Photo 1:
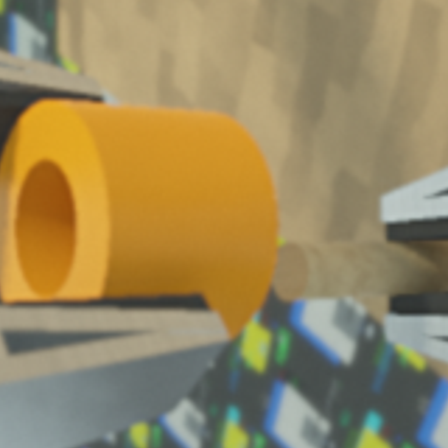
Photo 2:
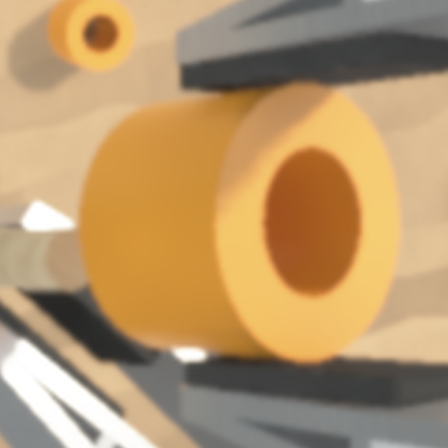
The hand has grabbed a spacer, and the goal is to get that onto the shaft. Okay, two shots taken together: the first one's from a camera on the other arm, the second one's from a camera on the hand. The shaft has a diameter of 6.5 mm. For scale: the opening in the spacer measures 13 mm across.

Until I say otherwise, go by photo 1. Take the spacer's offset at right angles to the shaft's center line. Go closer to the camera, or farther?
Farther.
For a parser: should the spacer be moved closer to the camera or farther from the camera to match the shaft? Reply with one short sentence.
It should be moved farther from the camera.
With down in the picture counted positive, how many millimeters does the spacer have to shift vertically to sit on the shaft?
5 mm
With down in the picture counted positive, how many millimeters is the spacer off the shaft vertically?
-5 mm
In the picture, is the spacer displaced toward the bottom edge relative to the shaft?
No
